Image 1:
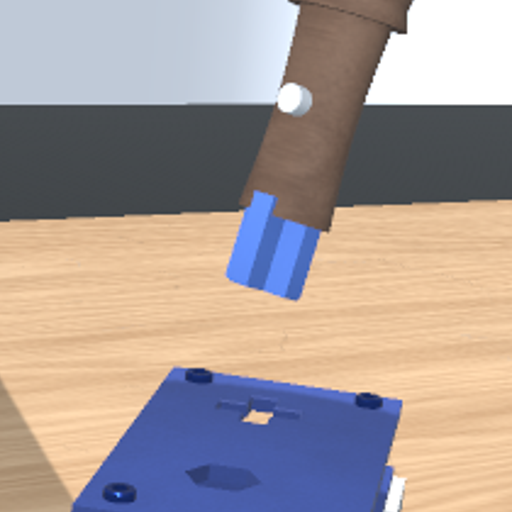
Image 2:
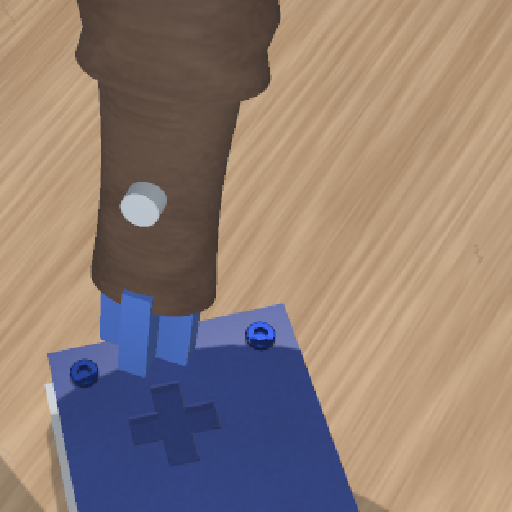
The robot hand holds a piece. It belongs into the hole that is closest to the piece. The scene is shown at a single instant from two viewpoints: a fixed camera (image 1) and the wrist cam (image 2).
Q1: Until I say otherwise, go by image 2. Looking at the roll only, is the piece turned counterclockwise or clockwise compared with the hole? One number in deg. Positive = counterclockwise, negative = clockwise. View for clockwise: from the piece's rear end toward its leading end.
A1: -33

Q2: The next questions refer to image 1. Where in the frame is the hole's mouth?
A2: x=259, y=409

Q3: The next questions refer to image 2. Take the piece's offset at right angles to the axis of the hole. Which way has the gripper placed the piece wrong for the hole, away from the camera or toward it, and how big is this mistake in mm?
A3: Away from the camera, 3.9 mm.

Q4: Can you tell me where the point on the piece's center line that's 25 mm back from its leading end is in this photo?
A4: x=158, y=211

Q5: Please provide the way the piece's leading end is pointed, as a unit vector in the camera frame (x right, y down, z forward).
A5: [0.03, 0.74, 0.67]

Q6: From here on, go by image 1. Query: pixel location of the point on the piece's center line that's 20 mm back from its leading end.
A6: x=297, y=173

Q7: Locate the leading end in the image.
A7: x=261, y=289

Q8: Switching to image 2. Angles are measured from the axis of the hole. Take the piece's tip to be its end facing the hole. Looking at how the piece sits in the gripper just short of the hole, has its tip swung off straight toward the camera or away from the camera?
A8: Its tip has swung 14° toward the camera.

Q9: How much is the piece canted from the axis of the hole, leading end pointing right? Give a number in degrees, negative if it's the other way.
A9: -8

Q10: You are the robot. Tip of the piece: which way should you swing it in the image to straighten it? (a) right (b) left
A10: a

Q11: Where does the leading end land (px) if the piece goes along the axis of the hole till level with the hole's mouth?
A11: x=154, y=401

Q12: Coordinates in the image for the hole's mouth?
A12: x=174, y=422

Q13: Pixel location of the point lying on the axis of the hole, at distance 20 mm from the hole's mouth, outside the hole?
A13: x=169, y=363

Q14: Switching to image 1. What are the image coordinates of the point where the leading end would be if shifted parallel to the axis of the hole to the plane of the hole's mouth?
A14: x=249, y=400

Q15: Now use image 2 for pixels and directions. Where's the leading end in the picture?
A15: x=147, y=343

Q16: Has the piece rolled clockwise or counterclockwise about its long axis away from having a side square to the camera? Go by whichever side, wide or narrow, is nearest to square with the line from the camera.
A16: Clockwise

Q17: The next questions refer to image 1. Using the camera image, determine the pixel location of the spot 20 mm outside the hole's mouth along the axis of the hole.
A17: x=272, y=293

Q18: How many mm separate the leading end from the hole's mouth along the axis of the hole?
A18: 19.3 mm

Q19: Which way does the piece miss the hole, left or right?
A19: left

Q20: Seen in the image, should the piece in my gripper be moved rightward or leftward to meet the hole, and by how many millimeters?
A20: Rightward, 1.8 mm
